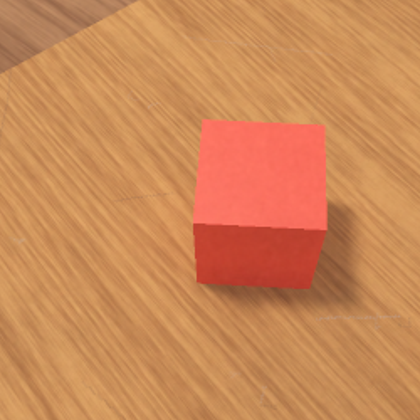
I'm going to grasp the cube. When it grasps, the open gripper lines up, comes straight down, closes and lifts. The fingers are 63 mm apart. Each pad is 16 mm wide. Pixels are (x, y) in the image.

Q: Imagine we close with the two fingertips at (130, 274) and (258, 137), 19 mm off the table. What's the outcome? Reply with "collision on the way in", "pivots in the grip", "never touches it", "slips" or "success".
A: slips
